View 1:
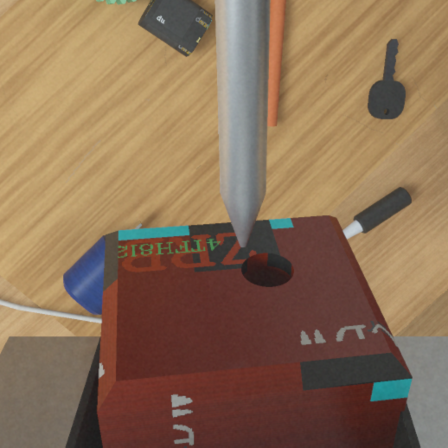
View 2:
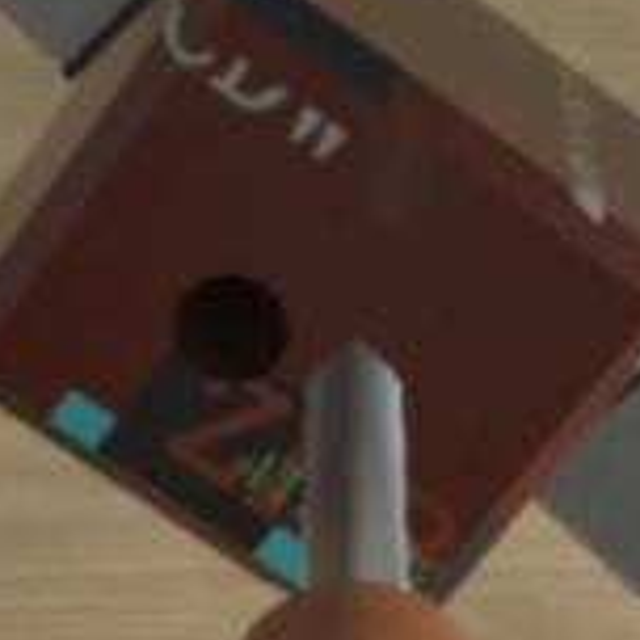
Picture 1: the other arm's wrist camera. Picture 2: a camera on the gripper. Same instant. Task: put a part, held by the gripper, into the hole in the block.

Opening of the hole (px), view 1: (267, 269)
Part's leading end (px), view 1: (243, 245)
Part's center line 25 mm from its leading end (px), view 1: (242, 28)
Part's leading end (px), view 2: (353, 345)
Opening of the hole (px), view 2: (230, 329)
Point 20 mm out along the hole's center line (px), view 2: (207, 467)
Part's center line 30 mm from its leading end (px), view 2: (354, 582)
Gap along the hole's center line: 9.4 mm
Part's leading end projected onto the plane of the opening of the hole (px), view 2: (358, 285)
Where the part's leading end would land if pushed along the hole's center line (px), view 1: (241, 307)
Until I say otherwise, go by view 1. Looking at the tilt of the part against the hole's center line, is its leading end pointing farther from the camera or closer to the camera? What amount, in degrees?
Farther, 1.1°
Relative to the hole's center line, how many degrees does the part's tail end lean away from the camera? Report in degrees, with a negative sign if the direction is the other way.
-1.1
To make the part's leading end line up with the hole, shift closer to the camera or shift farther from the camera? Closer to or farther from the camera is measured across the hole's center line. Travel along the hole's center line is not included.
Farther
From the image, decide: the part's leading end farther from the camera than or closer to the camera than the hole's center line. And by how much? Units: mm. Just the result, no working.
Closer, 7.3 mm
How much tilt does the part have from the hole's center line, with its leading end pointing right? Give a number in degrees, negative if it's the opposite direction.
1.1
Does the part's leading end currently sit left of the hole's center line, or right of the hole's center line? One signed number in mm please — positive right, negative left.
-3.0
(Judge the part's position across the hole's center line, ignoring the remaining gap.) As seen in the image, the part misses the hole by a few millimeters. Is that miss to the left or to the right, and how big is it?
To the left, 3.0 mm
